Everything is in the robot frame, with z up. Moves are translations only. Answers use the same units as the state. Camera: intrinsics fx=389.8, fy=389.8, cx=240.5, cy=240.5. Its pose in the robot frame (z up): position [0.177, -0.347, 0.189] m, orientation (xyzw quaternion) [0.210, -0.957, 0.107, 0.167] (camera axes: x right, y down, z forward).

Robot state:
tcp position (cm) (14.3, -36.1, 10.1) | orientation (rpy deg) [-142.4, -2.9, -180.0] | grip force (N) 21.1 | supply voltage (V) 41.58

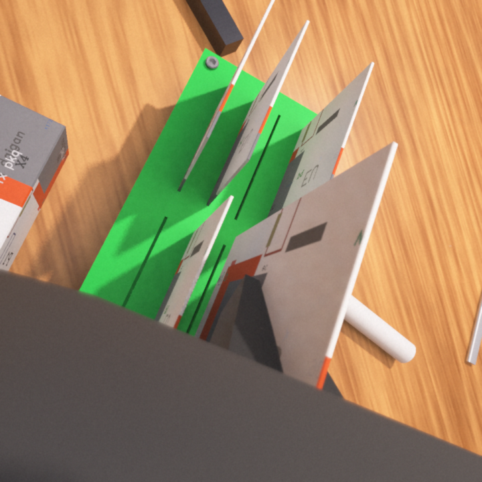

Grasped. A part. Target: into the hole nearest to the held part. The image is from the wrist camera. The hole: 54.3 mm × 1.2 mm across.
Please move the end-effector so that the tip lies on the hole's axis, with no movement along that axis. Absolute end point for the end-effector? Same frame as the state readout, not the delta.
(14.3, -36.1, 10.1)
